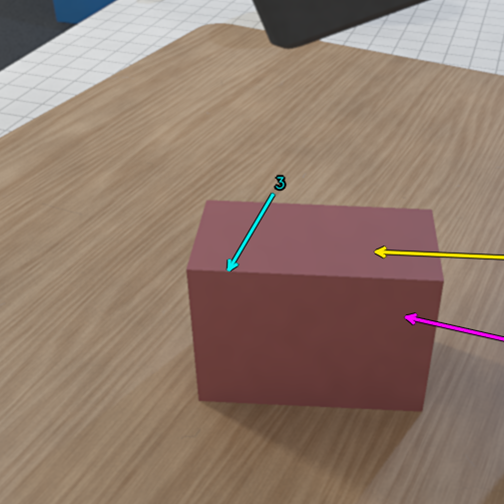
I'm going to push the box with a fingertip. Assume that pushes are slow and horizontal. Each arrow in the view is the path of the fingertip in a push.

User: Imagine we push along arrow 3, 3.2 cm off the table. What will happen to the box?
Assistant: It slides, and turns counterclockwise by about 30° (seen from above).
